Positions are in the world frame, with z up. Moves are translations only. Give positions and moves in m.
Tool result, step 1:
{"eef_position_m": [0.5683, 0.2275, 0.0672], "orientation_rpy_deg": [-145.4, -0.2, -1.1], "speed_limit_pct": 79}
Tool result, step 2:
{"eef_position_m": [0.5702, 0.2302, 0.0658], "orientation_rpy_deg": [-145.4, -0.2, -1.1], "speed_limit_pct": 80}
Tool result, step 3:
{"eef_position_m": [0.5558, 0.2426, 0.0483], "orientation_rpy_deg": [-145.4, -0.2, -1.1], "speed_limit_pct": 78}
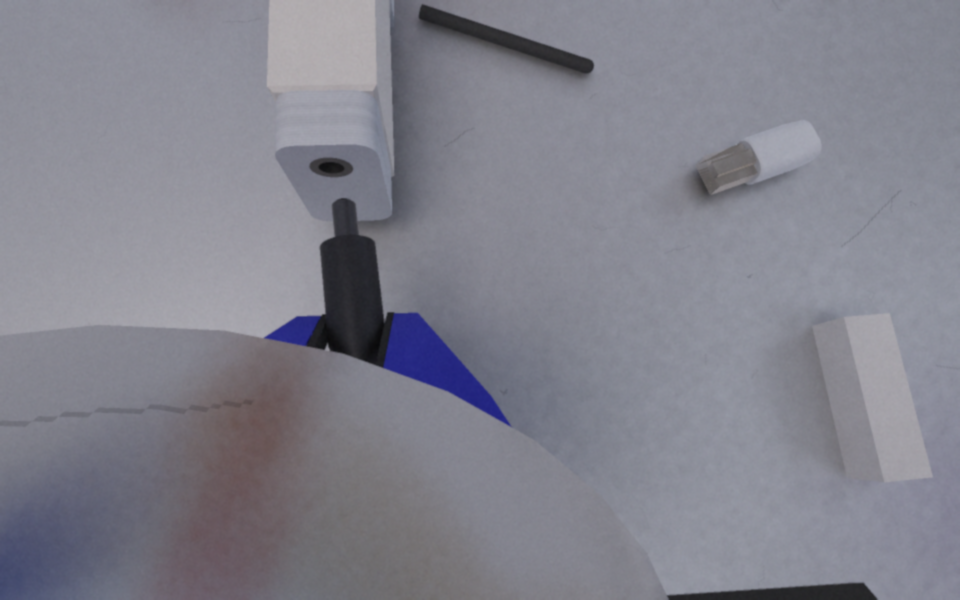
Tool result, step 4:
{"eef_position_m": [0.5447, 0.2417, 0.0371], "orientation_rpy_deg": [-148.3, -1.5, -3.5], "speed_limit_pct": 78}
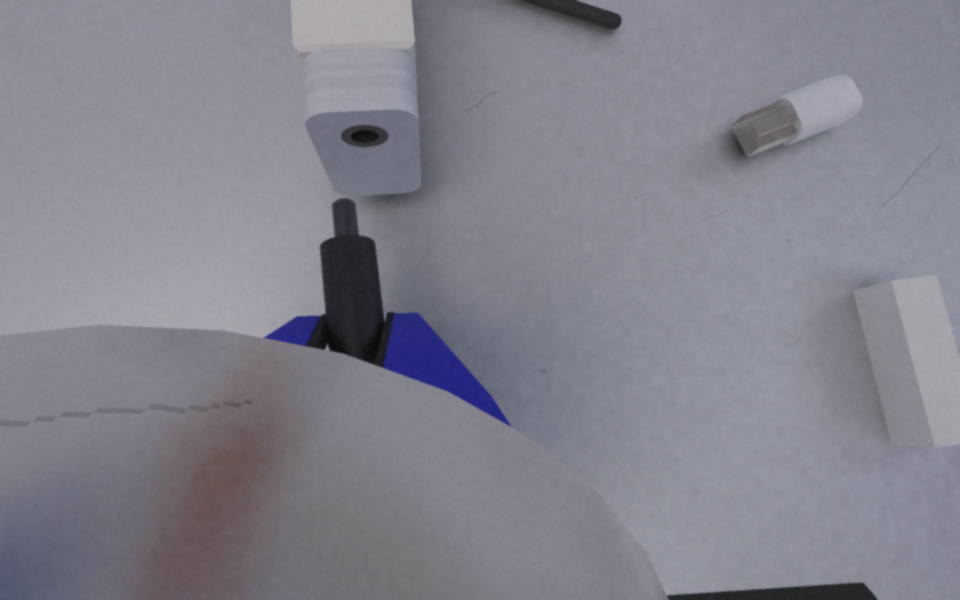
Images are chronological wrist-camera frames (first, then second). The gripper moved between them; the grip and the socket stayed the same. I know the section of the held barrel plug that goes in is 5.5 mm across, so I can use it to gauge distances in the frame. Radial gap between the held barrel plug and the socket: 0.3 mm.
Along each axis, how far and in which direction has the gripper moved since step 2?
[-0.0255, 0.0115, -0.0287]
